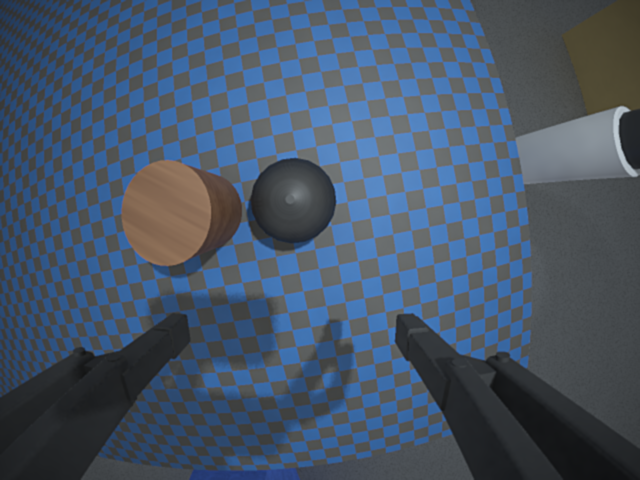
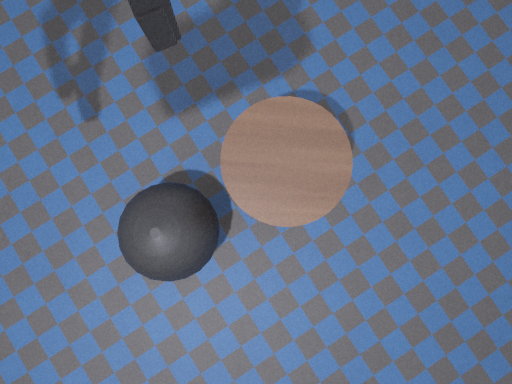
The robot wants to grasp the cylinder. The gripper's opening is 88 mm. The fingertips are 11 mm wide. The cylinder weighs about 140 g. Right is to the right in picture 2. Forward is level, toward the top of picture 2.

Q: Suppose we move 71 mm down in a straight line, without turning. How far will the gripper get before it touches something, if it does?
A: All the way
